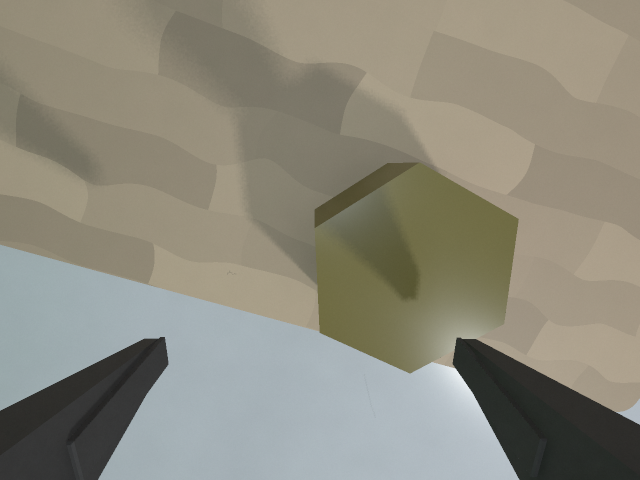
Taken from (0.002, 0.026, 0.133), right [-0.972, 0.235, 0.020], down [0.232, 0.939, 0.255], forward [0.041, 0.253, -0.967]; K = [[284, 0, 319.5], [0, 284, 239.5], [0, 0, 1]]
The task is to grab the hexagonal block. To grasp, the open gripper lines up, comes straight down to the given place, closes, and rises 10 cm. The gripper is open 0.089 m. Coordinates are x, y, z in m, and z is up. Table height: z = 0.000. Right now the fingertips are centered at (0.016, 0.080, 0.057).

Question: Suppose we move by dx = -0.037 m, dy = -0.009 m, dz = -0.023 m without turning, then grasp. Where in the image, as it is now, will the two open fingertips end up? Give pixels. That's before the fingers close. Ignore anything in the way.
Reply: (284, 269) and (518, 271)

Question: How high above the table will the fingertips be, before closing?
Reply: 0.033 m

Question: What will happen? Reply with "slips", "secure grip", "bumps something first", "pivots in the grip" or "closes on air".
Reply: secure grip
